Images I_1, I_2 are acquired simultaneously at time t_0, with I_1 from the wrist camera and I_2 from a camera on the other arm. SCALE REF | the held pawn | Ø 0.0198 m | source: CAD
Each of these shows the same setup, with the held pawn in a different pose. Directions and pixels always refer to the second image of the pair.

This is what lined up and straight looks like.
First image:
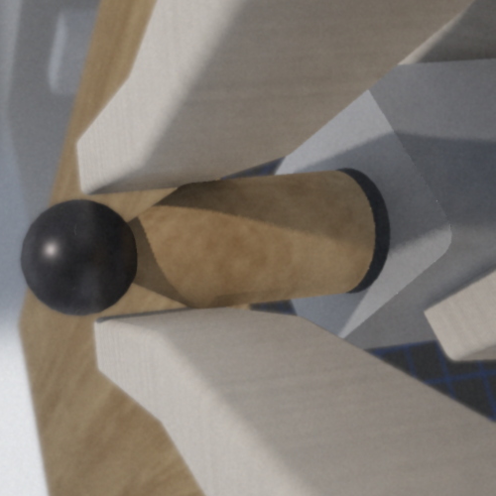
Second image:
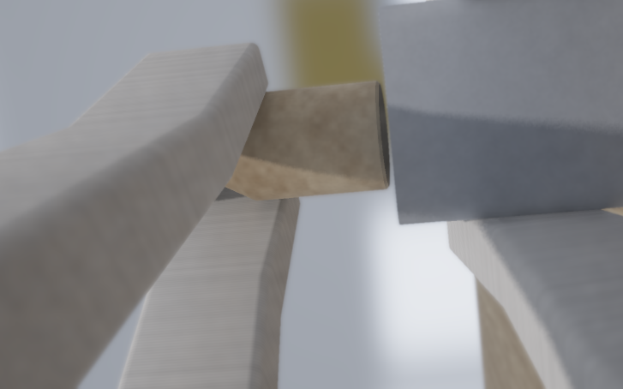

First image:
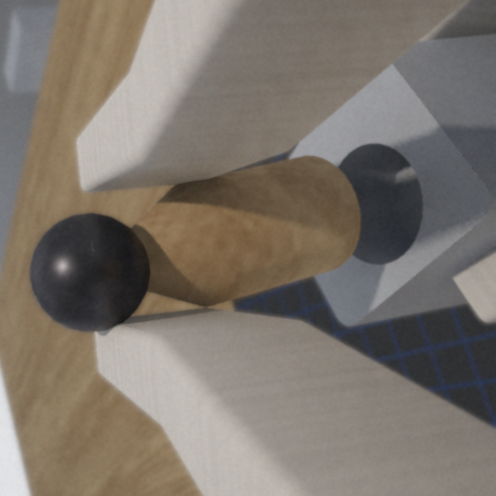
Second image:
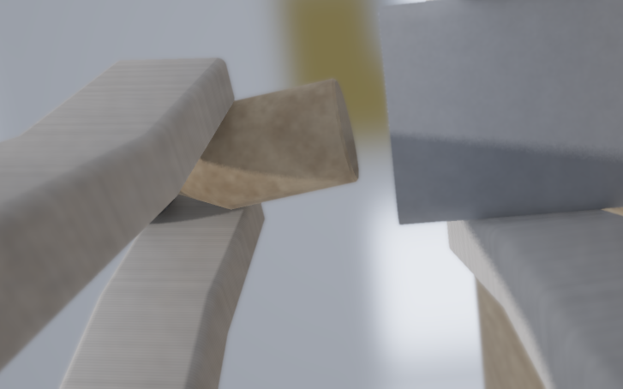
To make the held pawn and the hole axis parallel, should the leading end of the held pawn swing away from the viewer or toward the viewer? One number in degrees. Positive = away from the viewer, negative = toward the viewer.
-2.1
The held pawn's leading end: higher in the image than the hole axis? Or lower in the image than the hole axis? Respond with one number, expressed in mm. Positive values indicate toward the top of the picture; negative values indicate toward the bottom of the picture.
1.6
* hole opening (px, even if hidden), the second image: (395, 133)
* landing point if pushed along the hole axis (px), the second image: (395, 125)

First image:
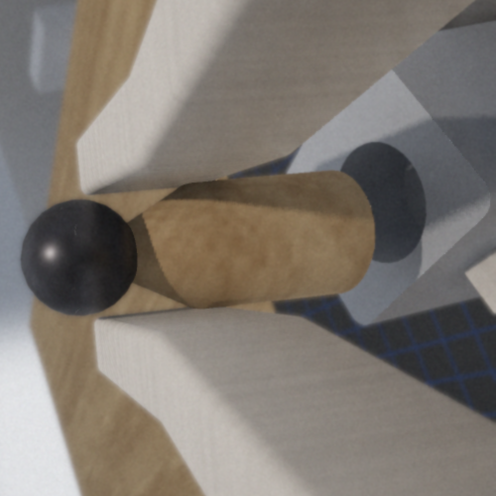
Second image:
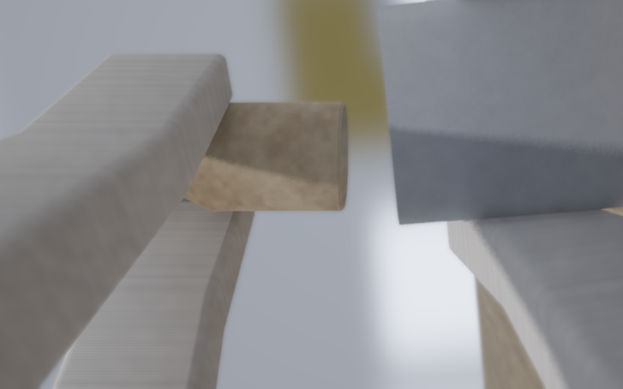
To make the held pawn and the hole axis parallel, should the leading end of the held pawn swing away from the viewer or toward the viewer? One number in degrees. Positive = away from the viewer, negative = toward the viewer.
-3.8
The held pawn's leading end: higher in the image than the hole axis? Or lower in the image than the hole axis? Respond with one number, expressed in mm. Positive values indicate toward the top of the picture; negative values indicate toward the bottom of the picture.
-3.3
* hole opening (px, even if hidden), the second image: (395, 133)
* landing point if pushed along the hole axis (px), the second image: (397, 151)

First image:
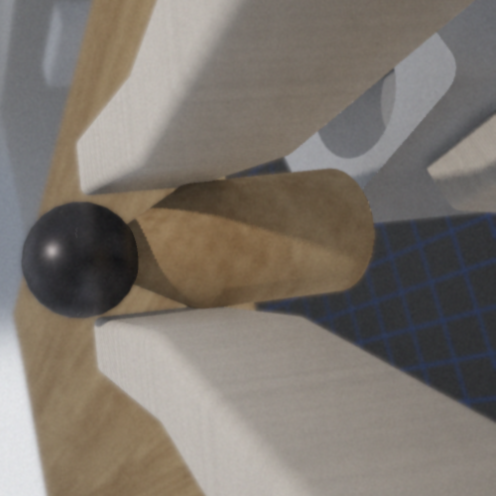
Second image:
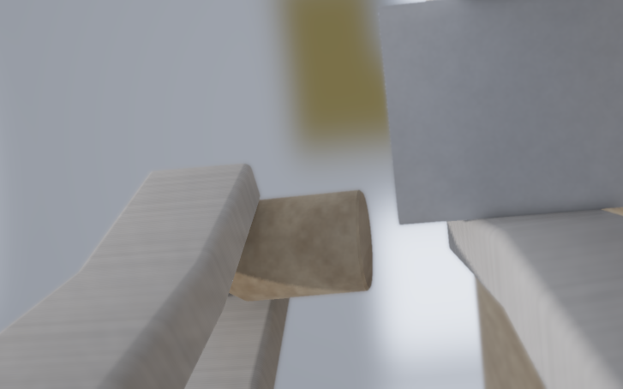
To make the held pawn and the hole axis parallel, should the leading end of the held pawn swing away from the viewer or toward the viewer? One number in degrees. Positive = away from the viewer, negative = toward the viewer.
0.7
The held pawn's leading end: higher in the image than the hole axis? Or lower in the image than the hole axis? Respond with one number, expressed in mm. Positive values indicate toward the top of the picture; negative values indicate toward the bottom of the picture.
-19.3
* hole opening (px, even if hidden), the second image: (395, 133)
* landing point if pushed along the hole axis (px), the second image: (406, 235)

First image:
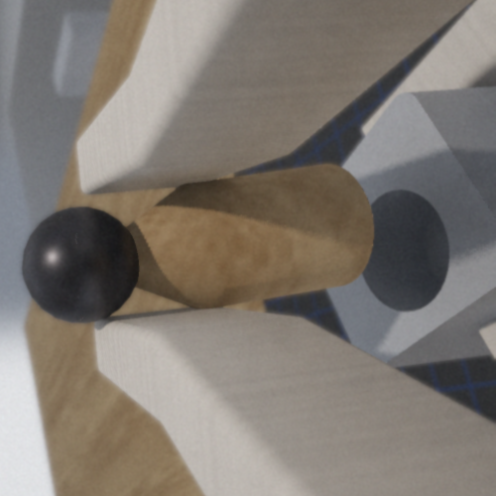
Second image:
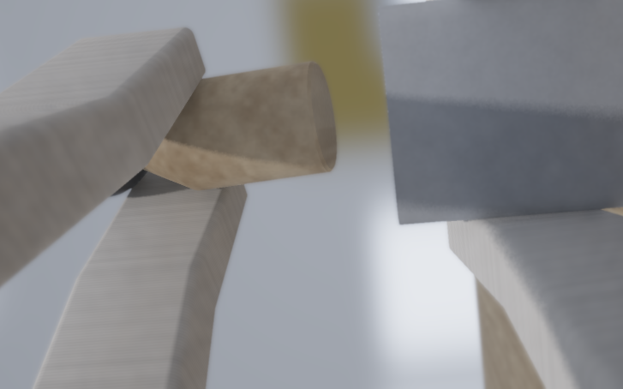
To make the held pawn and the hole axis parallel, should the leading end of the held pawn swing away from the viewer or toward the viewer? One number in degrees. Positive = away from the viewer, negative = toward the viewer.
1.0
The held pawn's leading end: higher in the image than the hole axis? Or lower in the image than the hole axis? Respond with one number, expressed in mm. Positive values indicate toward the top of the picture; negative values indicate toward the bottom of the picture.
4.3
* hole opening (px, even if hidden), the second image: (395, 133)
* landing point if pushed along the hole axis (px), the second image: (392, 109)

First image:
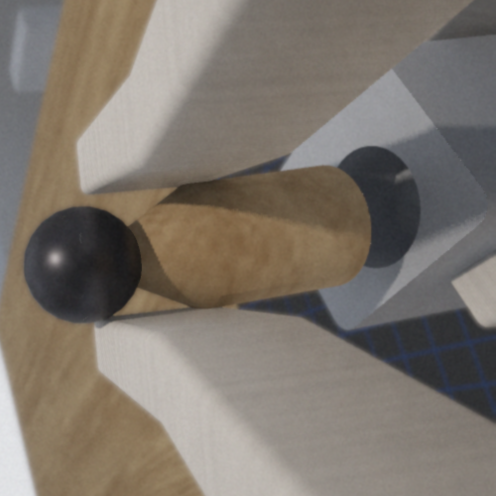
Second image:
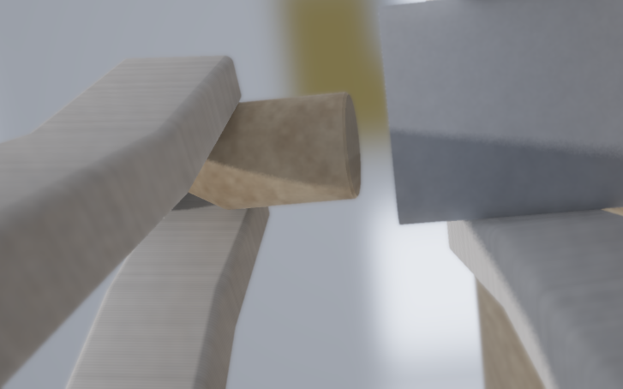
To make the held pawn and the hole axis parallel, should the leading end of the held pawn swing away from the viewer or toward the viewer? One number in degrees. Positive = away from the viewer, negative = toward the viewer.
0.0
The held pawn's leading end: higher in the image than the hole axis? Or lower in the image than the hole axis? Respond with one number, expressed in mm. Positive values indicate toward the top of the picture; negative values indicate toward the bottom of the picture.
-1.3
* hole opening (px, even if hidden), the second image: (395, 133)
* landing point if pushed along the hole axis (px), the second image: (396, 141)
